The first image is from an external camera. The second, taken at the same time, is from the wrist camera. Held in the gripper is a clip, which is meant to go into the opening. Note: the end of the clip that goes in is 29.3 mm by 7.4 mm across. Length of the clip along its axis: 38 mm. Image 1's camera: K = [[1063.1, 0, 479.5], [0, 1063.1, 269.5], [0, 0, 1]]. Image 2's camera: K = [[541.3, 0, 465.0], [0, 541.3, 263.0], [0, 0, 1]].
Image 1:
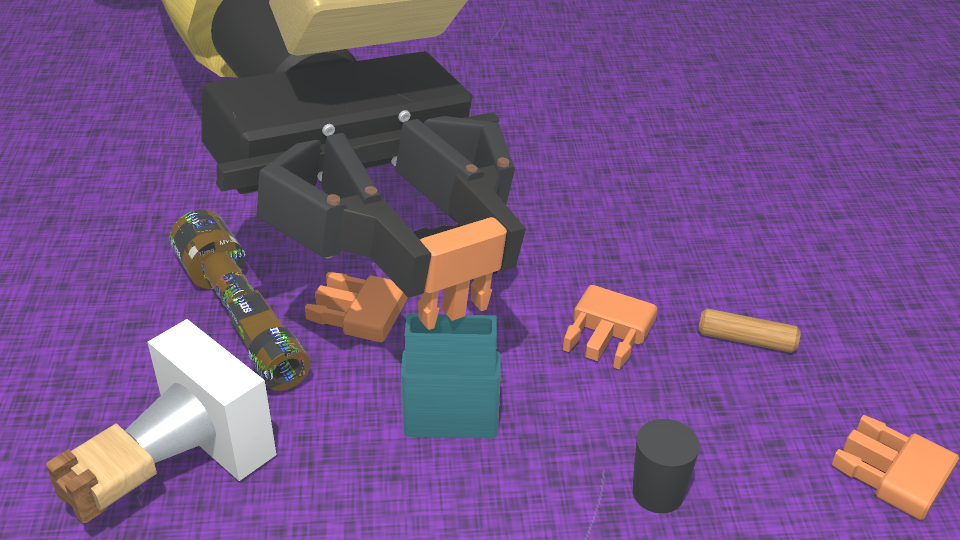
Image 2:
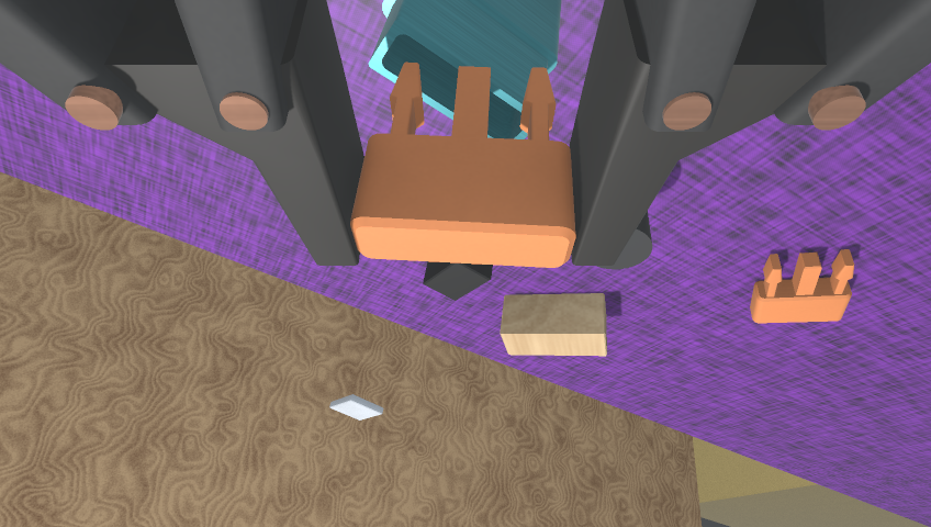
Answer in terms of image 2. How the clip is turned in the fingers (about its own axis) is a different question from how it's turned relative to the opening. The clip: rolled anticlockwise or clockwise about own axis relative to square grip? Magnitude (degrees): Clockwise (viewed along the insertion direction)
0°
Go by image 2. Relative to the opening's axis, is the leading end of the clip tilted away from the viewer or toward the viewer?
toward
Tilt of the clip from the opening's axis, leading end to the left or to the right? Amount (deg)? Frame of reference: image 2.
5° left
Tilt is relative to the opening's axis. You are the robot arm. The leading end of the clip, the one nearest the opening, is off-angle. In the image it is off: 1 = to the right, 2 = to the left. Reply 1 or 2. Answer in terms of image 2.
2
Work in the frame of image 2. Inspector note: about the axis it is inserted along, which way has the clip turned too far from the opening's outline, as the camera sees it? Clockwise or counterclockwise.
counterclockwise
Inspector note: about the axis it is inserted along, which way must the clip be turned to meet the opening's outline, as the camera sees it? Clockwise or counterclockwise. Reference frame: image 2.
clockwise
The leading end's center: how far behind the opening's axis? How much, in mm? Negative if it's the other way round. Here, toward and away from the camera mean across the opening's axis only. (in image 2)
-4.5
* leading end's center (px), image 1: [453, 313]
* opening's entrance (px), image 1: [451, 325]
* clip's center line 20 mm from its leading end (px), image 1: [458, 272]
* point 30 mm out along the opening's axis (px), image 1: [451, 263]
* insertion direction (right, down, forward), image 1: [-0.02, 0.77, 0.64]
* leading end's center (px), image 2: [474, 81]
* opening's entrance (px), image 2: [457, 93]
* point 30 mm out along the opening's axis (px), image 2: [430, 206]
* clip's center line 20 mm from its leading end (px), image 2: [468, 159]
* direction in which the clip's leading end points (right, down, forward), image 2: [0.06, -0.84, 0.54]
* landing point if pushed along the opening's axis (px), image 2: [475, 77]
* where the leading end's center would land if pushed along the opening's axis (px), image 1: [453, 316]
